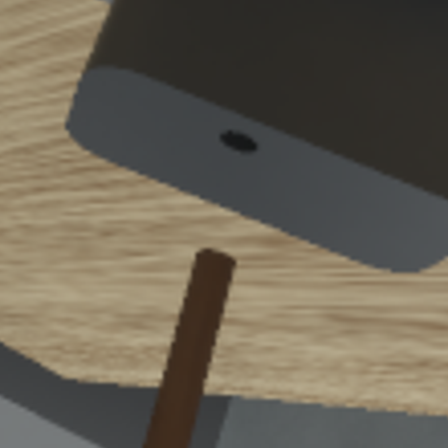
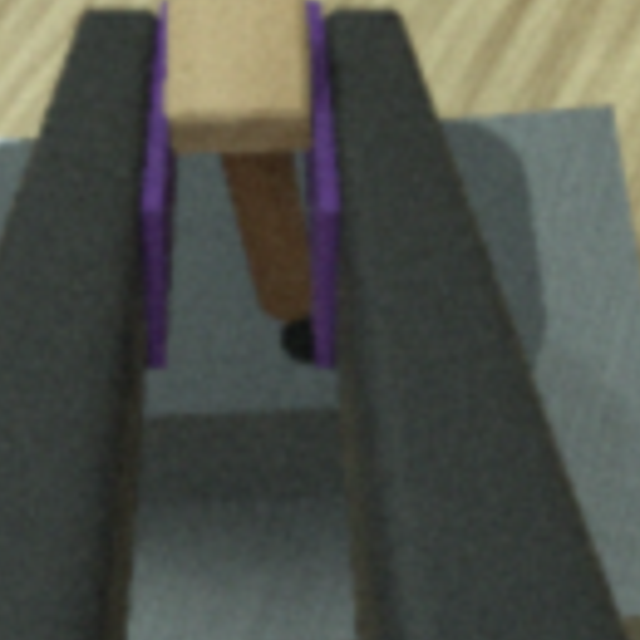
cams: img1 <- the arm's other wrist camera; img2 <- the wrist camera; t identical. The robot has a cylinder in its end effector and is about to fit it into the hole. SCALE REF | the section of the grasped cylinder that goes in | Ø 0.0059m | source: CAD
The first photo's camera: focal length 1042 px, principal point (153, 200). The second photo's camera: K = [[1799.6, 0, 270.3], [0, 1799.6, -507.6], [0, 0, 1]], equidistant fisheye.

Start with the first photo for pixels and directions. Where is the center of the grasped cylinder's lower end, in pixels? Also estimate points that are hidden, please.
(216, 258)
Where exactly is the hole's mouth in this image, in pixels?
(238, 142)
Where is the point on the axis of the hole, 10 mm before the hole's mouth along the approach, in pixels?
(219, 199)
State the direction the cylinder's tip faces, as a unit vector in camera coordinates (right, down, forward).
[0.26, -0.87, 0.42]
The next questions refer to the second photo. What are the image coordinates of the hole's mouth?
(307, 338)
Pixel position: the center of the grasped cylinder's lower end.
(286, 293)
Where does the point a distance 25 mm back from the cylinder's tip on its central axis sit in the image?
(268, 208)
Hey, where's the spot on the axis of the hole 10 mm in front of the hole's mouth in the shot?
(307, 307)
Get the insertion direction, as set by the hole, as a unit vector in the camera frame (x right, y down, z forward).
[0.02, 0.72, 0.70]
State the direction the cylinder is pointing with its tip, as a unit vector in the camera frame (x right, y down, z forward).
[0.07, 0.68, 0.73]
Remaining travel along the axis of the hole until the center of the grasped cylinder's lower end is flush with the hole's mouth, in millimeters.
20 mm
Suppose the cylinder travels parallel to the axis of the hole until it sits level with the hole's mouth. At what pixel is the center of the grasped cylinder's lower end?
(289, 354)
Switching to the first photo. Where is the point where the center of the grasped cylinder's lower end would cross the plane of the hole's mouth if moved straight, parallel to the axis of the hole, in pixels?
(254, 142)
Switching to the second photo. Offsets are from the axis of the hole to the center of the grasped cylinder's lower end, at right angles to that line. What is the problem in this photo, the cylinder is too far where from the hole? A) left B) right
A
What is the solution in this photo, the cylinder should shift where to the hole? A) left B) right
B
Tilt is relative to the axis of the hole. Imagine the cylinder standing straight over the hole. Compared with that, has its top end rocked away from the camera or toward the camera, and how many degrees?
Toward the camera, 3 degrees.
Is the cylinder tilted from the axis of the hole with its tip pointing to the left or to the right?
Right
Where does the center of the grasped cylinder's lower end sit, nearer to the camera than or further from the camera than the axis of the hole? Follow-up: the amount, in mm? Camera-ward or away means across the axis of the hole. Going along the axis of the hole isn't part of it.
Nearer, 2 mm
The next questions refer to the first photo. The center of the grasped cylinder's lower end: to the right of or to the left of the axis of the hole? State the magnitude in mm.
Right, 2 mm
